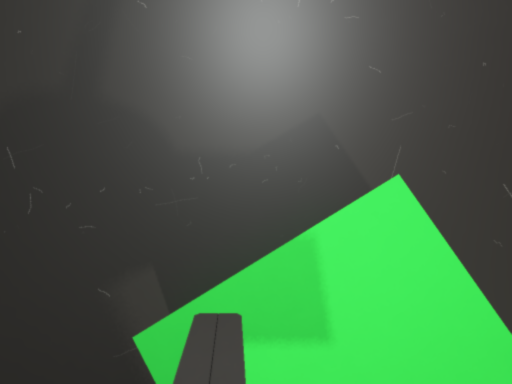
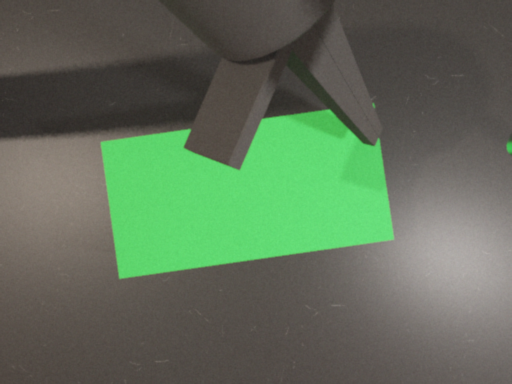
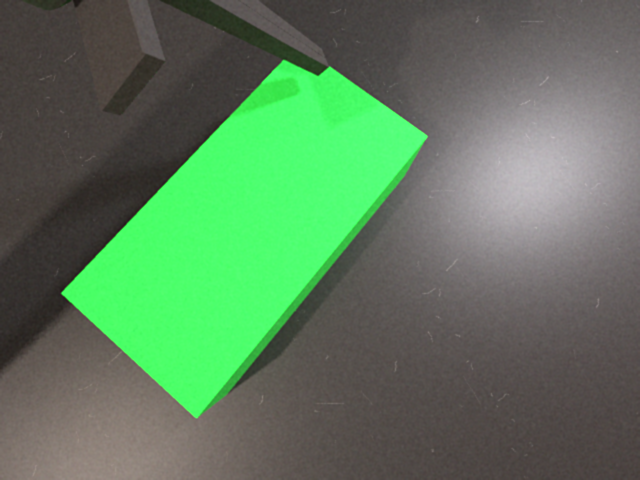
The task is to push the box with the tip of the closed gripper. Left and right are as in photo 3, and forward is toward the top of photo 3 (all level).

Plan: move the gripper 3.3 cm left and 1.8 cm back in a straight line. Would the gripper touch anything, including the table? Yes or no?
No
